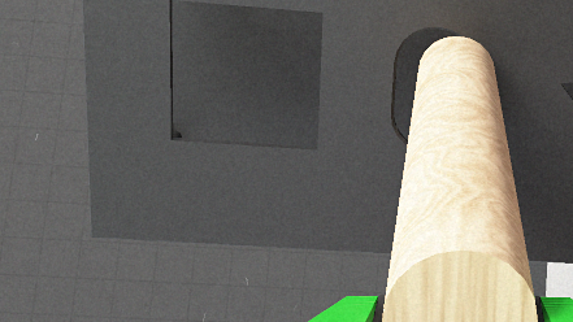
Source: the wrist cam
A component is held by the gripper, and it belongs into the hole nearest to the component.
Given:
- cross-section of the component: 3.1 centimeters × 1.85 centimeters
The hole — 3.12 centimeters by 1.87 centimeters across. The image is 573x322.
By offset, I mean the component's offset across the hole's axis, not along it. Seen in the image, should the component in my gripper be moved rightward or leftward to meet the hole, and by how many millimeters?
Leftward, 5 mm
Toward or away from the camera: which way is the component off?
Away from the camera
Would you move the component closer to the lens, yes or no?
Yes
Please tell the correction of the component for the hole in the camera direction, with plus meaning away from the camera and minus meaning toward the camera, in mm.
-1 mm
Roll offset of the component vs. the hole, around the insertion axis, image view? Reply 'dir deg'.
ccw 3
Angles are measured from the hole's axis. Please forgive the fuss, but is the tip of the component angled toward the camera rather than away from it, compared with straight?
No
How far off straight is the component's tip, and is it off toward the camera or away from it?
3°, away from the camera
